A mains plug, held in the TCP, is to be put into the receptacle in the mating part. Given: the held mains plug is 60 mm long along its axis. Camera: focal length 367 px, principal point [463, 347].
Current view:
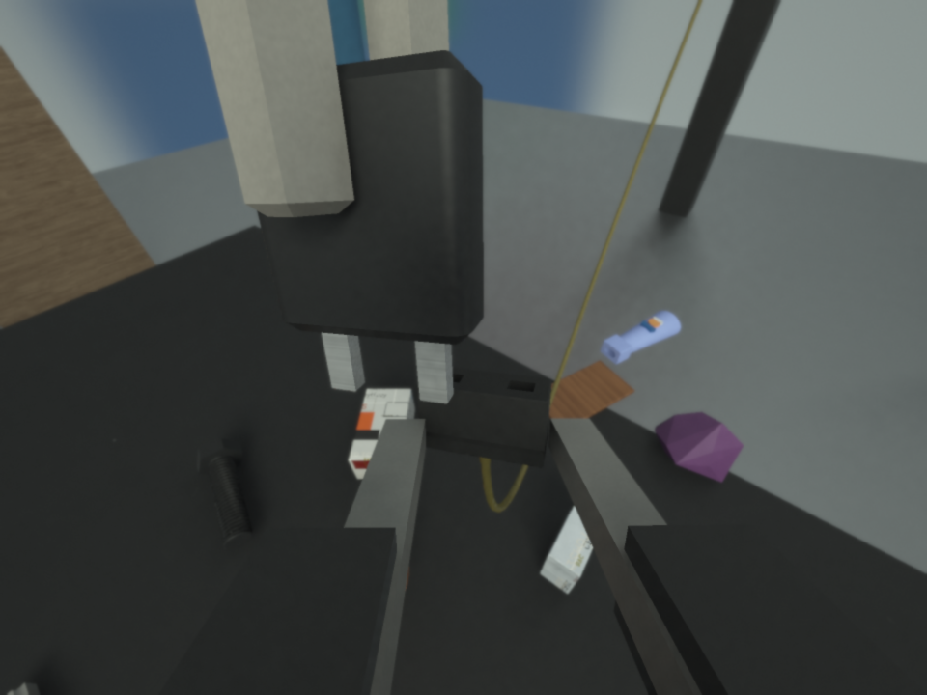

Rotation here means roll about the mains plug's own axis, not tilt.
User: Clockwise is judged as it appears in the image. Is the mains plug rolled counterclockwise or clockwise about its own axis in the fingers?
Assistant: counterclockwise
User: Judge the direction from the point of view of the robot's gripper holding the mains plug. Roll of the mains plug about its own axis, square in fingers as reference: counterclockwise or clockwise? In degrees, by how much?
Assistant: 14° counterclockwise
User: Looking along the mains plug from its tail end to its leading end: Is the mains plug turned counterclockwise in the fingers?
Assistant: yes
